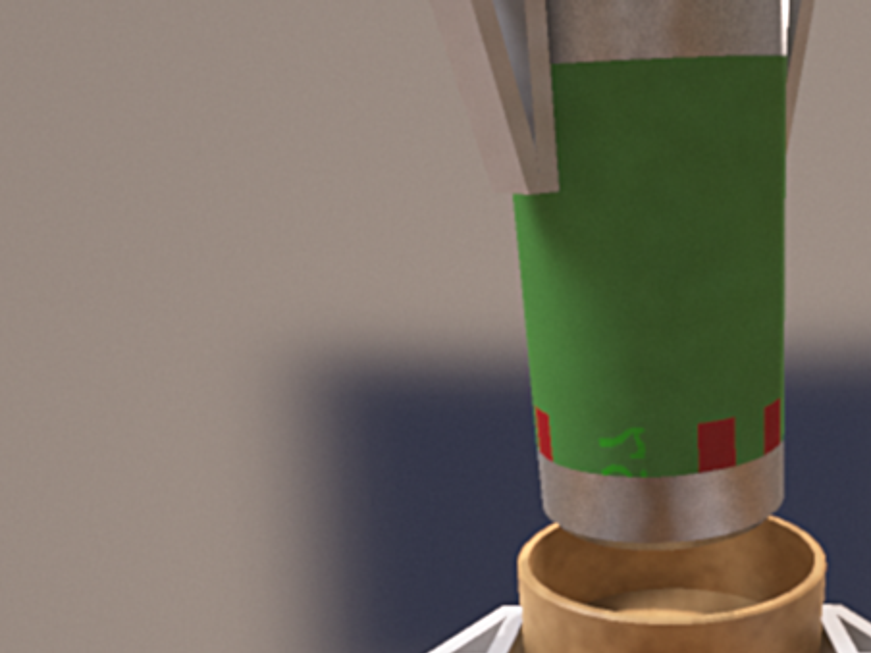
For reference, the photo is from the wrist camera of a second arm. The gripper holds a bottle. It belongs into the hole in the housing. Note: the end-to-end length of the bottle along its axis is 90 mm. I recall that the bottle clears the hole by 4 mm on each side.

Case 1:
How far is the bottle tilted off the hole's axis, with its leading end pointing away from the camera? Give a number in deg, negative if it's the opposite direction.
1

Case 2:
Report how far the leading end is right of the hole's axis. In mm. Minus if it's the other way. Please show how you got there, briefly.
Leading end at (663, 507), hole at (671, 553)
Gap along the axis ≈ 7.2 mm
Pushed straight in, it lands at (664, 550)
Its miss has a component of 7.4 px left
Scale that way ≈ 6.27 px/mm
Offset = 7.4 / 6.27 = 1.2 mm
Answer: -1.2

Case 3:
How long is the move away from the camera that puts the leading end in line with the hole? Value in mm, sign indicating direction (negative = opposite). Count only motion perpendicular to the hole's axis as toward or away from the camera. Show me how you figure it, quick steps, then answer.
Leading end at (663, 507), hole at (671, 553)
Gap along the axis ≈ 7.2 mm
Pushed straight in, it lands at (664, 550)
Its miss has a component of 3.0 px farther from the camera
Scale that way ≈ 2.43 px/mm
Offset = 3.0 / 2.43 = 1.2 mm
Answer: -1.2

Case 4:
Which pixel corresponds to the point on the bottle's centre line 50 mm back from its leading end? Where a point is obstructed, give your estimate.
(648, 164)

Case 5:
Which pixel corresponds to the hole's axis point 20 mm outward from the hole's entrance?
(671, 431)

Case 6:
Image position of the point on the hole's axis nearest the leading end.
(671, 510)
